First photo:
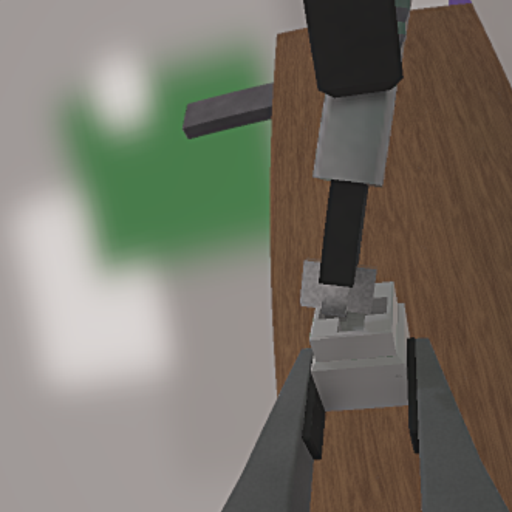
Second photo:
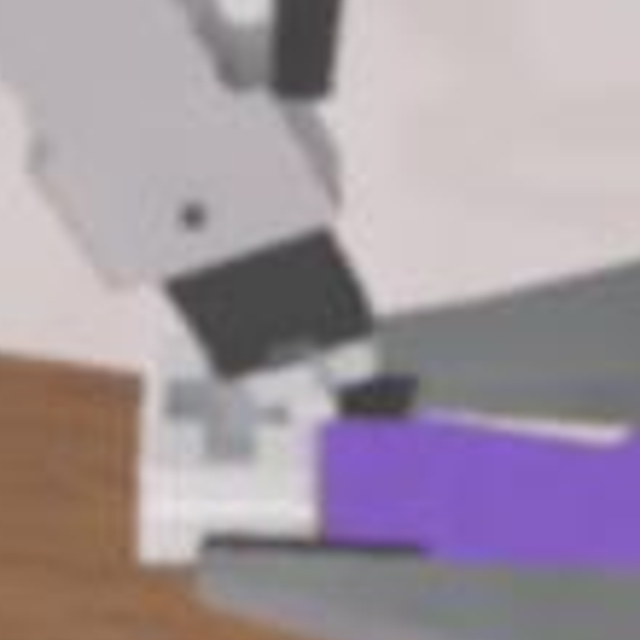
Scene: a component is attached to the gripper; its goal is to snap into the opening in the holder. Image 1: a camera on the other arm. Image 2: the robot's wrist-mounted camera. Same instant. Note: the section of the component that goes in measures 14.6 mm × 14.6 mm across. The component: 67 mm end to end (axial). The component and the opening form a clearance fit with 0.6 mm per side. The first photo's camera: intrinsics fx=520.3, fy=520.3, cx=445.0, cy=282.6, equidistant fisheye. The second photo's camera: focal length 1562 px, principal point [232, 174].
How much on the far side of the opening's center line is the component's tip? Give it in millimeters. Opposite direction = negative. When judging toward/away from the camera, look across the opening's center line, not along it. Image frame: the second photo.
-0.3
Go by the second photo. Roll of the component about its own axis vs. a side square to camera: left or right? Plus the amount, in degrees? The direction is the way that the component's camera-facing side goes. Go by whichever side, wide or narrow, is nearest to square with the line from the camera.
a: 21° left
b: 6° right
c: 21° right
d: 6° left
a
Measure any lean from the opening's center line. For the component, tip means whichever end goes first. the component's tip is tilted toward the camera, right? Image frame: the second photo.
yes
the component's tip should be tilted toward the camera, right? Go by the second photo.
no
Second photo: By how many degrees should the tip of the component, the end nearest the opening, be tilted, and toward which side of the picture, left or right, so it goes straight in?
28° to the left
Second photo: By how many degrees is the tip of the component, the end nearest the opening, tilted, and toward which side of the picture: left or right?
28° to the right
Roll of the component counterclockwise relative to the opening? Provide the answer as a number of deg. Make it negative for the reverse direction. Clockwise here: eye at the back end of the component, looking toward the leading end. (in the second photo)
2
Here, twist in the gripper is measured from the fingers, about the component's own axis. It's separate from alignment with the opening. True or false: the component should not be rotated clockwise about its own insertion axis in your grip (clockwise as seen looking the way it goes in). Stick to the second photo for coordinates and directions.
True
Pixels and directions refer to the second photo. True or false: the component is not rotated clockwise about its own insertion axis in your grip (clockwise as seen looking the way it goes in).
False
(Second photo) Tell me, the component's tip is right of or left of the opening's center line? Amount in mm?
right, 10.0 mm
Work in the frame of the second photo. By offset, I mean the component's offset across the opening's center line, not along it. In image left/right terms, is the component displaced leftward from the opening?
No
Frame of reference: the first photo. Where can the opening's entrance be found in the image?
[352, 308]
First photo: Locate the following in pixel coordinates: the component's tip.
[336, 307]
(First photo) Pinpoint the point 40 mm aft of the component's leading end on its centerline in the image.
[361, 111]
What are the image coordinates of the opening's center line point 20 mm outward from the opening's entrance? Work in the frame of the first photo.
[335, 233]
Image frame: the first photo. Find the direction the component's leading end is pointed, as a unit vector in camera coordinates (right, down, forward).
[-0.14, 0.98, 0.15]
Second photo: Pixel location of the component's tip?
[318, 376]
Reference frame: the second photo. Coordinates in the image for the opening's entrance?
[230, 401]
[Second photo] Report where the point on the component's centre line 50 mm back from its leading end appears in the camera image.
[116, 42]
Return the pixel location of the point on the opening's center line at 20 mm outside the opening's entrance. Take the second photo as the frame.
[235, 312]
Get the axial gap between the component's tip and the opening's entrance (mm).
8.3 mm
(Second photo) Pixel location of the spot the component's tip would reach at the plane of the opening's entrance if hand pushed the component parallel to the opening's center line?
[314, 411]
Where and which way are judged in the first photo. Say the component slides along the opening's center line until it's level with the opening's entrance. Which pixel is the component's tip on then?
[344, 337]
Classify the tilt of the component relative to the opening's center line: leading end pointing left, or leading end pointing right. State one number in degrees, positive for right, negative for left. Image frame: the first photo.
-20
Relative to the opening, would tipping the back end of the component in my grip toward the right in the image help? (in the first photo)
No
